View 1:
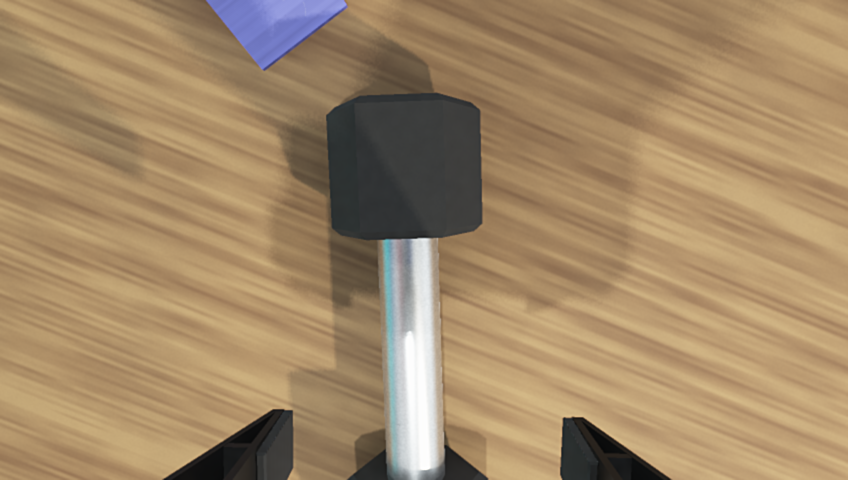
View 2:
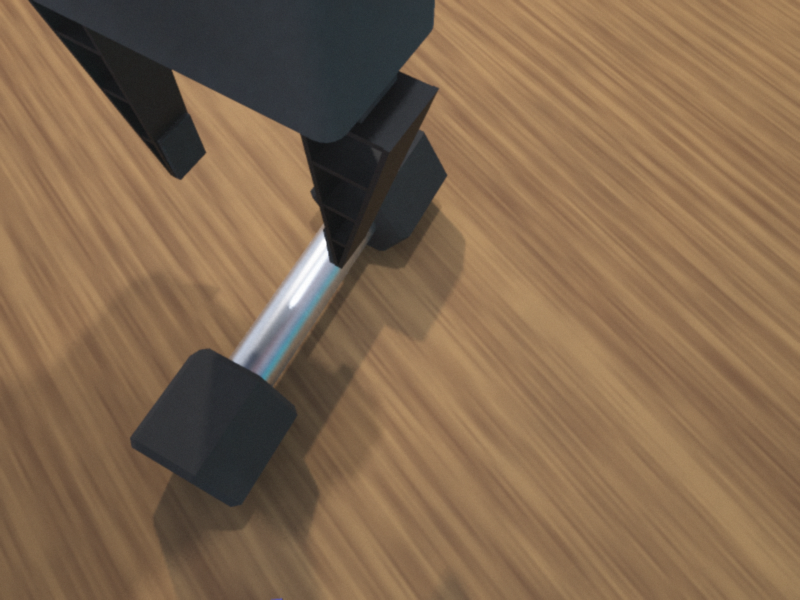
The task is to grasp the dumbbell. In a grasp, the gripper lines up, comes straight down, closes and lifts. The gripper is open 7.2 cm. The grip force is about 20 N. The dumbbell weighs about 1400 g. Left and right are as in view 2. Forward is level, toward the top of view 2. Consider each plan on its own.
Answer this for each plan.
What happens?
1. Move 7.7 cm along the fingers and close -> It's held firmly, and lifts cleanly.
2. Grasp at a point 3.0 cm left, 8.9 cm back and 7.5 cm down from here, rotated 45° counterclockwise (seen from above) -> It slips out as the fingers close.
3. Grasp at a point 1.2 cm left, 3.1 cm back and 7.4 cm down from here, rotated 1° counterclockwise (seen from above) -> It swings in the fingers, since they grip too far from its center of mass.
